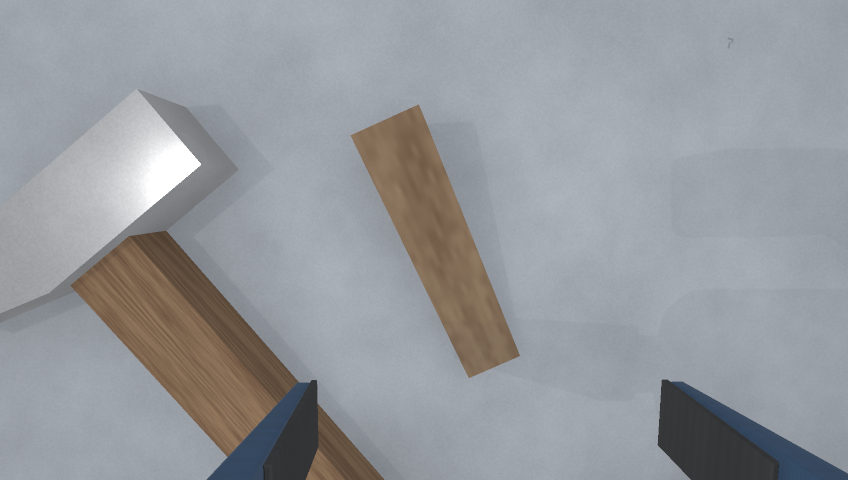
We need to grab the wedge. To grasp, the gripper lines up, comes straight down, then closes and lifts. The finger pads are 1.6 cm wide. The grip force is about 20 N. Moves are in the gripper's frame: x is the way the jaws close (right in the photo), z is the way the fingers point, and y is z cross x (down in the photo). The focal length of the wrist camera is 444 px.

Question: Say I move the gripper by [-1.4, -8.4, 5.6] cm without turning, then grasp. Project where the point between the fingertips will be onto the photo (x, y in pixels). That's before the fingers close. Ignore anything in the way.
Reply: [425, 97]

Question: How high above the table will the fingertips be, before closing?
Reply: 2.0 cm

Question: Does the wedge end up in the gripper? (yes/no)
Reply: no

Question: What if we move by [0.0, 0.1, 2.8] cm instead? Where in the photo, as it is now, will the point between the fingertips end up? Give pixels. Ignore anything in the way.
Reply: [474, 371]

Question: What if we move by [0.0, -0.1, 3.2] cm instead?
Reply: [471, 357]
